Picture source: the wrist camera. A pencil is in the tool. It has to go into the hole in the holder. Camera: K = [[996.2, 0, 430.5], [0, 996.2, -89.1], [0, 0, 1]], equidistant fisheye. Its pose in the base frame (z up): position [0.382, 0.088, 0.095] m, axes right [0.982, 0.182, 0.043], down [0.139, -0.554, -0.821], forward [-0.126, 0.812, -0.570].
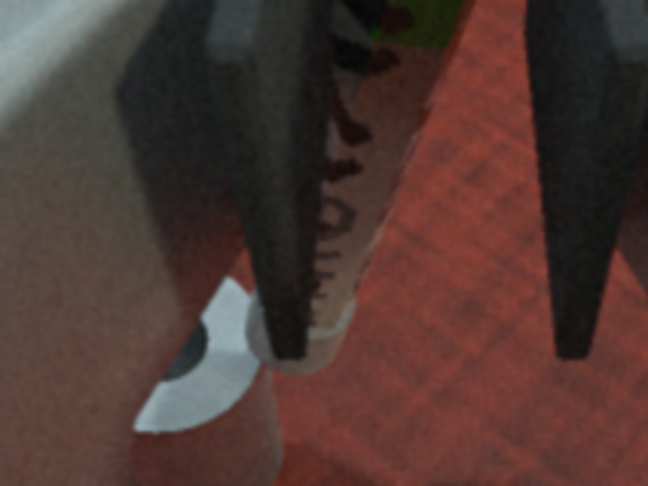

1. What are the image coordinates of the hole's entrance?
(161, 340)
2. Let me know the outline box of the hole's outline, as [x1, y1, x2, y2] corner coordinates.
[113, 301, 208, 382]
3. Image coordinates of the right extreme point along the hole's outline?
(208, 332)
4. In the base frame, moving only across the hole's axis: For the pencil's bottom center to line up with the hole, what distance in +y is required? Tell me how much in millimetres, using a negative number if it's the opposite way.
-2.3
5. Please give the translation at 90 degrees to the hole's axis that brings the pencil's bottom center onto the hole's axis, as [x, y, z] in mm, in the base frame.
[-13.7, -2.3, 0.0]
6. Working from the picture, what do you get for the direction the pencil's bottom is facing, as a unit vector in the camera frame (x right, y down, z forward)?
[-0.27, 0.80, 0.54]
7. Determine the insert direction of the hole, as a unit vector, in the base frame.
[0.00, 0.00, -1.00]
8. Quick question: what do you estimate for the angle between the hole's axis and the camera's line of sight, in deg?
32°
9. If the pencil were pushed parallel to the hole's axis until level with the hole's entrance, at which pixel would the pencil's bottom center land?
(292, 353)
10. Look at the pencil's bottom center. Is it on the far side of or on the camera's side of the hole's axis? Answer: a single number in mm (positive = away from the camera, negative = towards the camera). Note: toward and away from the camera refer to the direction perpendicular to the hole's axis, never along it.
-4.6
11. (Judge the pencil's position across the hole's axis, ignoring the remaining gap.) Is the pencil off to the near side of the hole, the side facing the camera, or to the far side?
near
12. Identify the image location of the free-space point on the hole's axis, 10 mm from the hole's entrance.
(144, 289)
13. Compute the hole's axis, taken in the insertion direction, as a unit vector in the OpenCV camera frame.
[-0.04, 0.82, 0.57]
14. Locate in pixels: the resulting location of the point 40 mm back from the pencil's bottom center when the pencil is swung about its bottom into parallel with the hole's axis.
(258, 48)
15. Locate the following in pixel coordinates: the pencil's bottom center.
(290, 337)
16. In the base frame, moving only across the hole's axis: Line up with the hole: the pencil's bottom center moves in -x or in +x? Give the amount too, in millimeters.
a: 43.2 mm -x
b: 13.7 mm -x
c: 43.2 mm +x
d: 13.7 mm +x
b
